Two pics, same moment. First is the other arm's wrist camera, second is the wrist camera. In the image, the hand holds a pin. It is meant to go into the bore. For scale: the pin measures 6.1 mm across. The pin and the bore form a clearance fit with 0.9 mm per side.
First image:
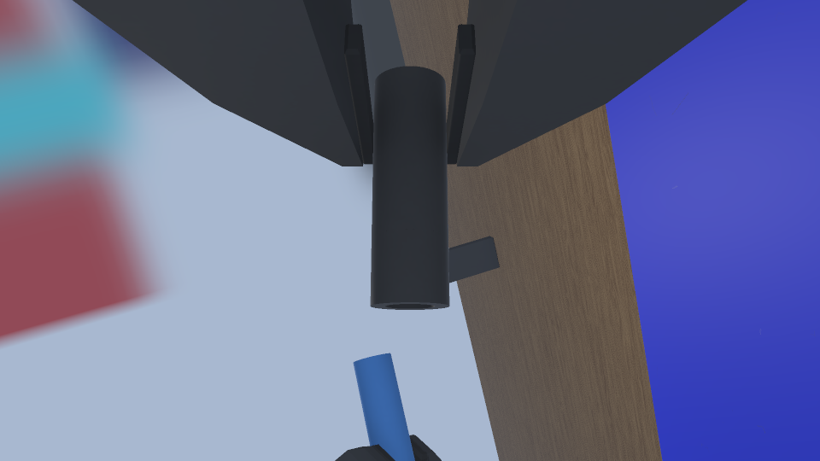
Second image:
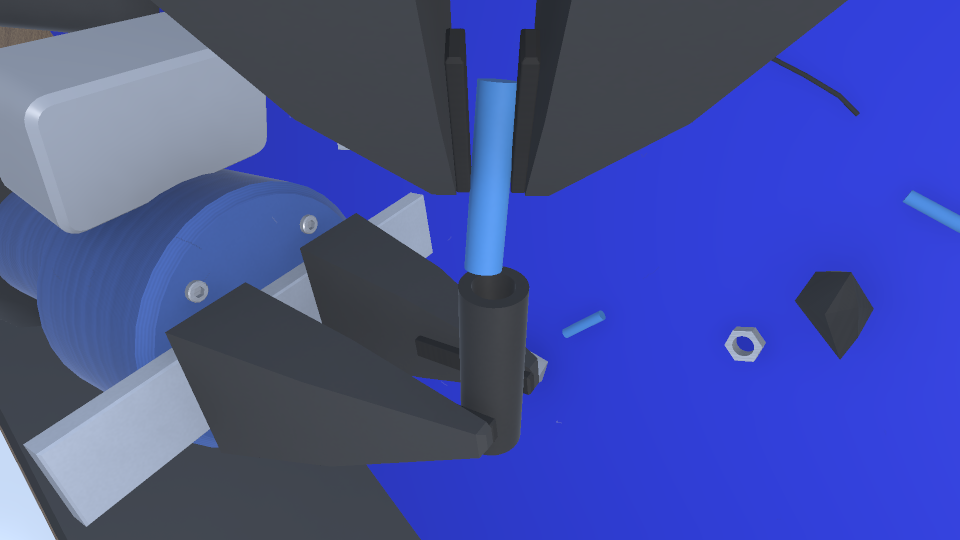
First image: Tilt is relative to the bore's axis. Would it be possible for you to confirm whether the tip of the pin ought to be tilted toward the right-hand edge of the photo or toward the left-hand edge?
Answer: It ought to be tilted toward the right-hand edge.
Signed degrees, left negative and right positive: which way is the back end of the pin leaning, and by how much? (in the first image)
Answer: +13°
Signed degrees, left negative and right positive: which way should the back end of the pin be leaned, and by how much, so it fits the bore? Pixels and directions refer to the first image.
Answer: -13°
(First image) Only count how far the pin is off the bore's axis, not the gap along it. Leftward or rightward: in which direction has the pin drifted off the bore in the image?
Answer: Leftward
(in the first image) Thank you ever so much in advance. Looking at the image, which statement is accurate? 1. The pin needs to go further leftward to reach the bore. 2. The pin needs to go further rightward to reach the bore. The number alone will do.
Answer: 2
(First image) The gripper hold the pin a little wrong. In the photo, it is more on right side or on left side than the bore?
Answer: Left side
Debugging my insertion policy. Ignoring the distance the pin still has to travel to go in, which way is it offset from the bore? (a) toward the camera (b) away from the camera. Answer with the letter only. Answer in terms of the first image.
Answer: b
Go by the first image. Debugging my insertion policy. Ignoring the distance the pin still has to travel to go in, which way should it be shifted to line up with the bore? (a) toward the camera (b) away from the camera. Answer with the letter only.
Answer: a
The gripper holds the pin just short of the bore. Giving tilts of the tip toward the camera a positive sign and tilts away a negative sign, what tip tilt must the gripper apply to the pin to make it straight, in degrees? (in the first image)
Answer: +4°
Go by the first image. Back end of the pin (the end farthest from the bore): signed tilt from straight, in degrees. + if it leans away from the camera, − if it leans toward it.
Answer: -4°
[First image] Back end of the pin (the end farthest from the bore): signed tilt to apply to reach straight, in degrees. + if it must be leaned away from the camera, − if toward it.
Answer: 4°
